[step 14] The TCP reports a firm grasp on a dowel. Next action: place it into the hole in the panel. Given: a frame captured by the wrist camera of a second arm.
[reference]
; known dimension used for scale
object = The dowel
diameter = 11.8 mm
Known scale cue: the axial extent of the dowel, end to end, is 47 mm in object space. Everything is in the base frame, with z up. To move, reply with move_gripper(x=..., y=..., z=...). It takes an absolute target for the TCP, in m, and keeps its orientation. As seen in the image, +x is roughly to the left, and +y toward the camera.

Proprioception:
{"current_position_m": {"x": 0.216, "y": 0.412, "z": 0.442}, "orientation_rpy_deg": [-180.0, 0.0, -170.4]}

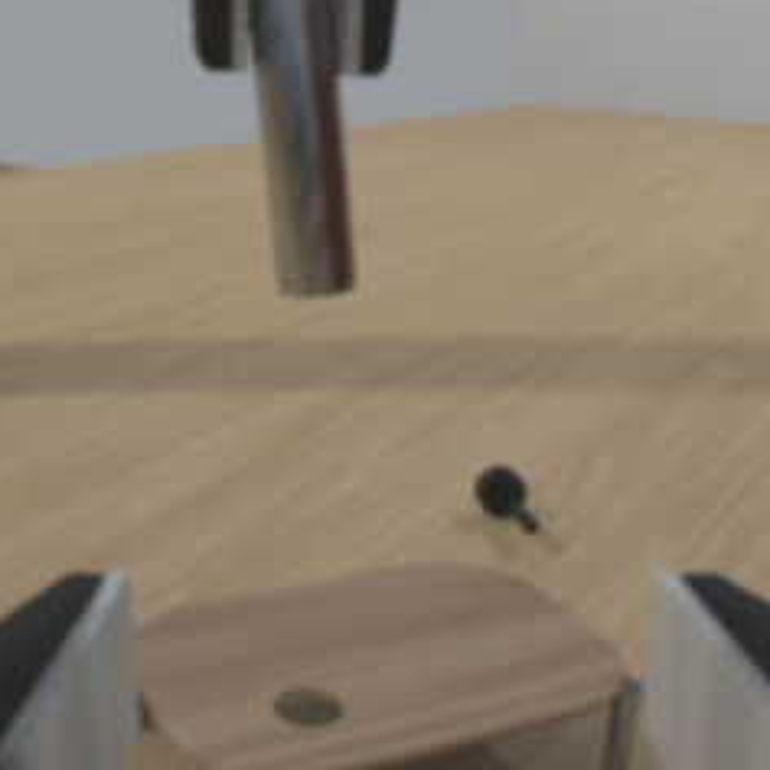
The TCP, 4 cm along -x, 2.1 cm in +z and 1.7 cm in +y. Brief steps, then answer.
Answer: Now at {"x": 0.216, "y": 0.412, "z": 0.442}
Move by {"x": -0.040, "y": 0.017, "z": 0.021}
x: 0.216 - 0.040 = 0.176
y: 0.412 + 0.017 = 0.429
z: 0.442 + 0.021 = 0.463
So: move_gripper(x=0.176, y=0.429, z=0.463)

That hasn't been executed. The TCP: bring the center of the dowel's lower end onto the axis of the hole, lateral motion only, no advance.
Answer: move_gripper(x=0.215, y=0.416, z=0.442)
